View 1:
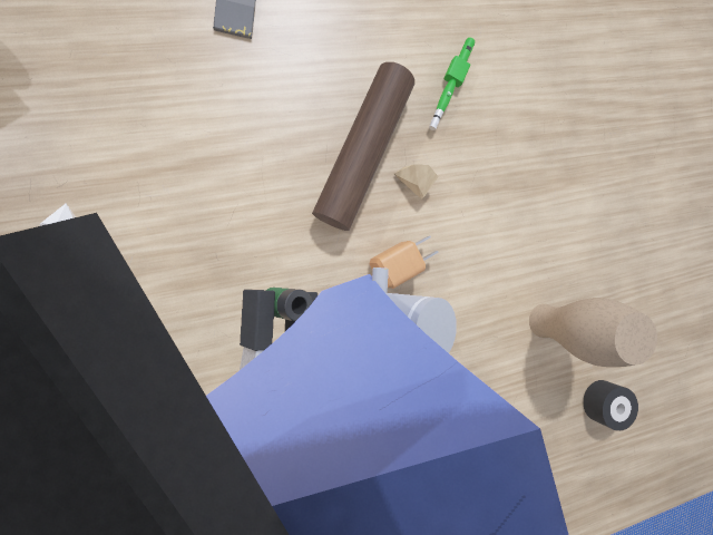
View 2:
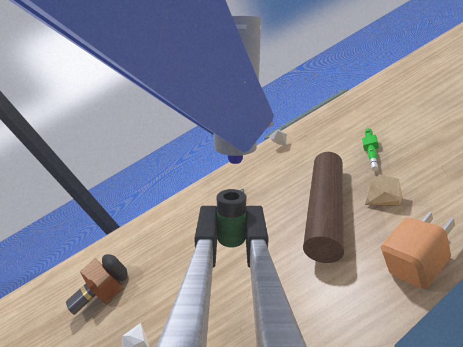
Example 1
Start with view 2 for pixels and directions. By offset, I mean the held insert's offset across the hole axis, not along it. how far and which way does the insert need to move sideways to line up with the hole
1.6 mm left
